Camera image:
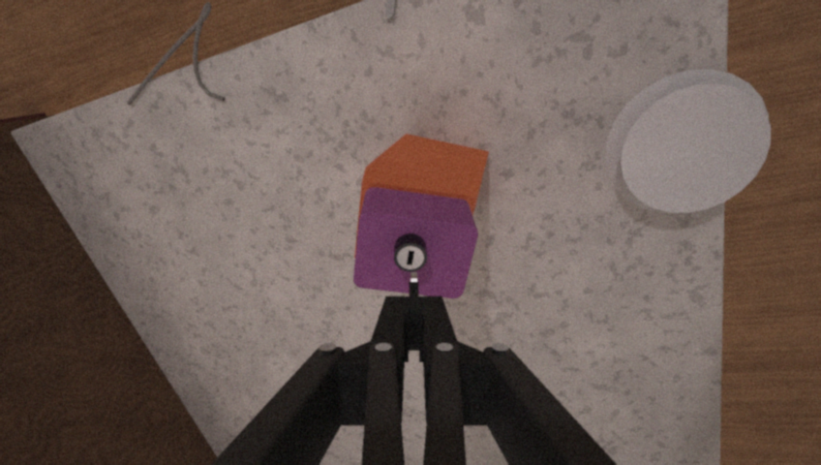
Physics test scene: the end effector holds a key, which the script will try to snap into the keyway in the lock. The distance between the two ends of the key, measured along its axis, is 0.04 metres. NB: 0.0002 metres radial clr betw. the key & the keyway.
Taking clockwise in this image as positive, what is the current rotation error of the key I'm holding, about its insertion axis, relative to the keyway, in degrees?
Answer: -9°
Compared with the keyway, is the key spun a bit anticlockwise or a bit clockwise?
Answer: anticlockwise
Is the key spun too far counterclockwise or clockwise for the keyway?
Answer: Counterclockwise
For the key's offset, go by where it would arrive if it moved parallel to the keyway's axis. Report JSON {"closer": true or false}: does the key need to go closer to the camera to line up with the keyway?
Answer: {"closer": false}
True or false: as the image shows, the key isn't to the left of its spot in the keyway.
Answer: True
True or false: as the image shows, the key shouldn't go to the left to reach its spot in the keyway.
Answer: False
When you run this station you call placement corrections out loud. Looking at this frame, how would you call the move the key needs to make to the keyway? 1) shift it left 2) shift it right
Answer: 1
